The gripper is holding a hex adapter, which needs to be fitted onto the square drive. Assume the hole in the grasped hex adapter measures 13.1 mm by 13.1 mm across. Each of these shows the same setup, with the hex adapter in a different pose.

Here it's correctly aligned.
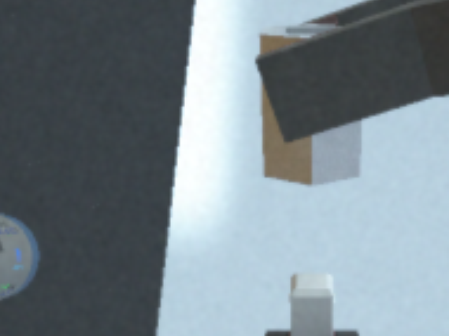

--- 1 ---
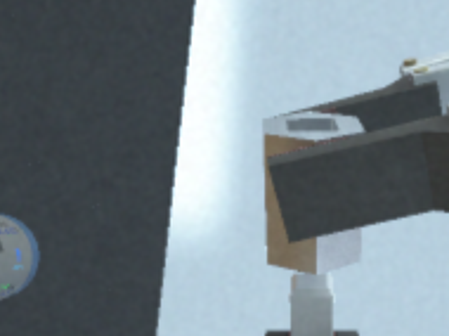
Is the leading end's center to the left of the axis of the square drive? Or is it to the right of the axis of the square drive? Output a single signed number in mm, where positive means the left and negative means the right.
0
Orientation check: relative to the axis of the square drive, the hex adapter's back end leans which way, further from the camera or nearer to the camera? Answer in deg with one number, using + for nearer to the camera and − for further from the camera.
0
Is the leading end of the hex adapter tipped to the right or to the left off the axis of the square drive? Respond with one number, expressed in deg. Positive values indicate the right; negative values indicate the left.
0
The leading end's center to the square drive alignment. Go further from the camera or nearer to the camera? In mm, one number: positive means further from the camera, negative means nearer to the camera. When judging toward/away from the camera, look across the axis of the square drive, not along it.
4
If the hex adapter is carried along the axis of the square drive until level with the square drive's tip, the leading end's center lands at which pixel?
(311, 287)

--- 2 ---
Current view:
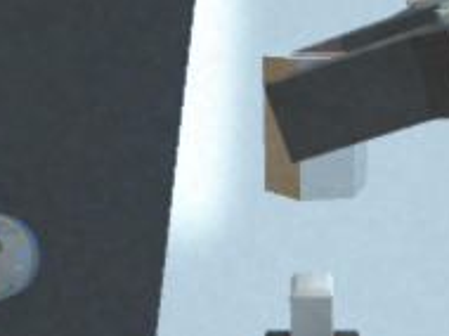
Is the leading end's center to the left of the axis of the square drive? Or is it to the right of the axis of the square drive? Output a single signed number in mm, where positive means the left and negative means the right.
-1
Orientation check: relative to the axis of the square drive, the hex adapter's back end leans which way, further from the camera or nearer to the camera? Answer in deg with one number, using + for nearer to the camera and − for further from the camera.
-6
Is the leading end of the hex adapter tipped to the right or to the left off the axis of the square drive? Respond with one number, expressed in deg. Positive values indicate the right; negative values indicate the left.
0
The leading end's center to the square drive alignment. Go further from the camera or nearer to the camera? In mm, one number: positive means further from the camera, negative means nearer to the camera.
-3
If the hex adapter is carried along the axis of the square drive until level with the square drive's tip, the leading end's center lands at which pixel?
(316, 275)

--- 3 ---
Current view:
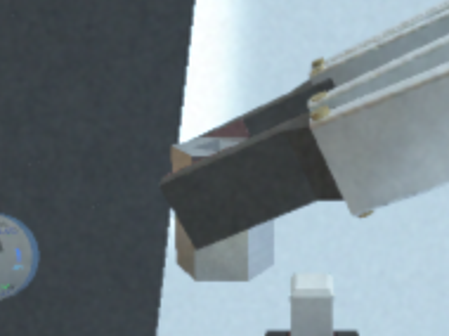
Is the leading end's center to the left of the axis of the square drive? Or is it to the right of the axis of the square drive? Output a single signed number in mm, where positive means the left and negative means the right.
26
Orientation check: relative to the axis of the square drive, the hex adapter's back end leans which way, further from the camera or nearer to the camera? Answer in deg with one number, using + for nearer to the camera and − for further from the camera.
-4
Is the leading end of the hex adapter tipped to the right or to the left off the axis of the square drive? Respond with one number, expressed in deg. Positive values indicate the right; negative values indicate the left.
-2
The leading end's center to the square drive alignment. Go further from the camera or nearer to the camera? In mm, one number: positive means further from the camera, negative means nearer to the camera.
-8
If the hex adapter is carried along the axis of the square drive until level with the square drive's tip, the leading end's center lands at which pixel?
(225, 270)

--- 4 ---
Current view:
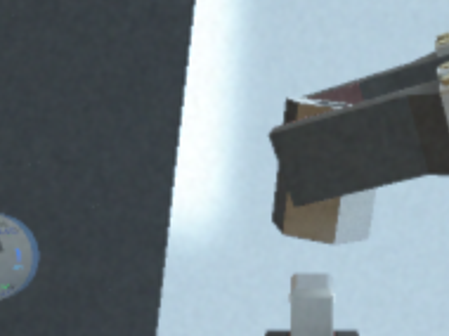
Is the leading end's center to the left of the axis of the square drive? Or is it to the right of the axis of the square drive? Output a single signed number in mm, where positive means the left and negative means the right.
-2
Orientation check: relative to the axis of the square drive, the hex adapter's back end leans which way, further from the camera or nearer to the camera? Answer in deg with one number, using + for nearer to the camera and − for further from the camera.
-9
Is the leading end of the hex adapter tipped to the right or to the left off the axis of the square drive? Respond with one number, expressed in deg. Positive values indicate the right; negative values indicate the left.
-7
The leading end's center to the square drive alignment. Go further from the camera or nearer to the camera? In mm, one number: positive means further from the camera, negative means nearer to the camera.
-4
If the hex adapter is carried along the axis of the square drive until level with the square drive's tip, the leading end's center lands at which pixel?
(318, 274)
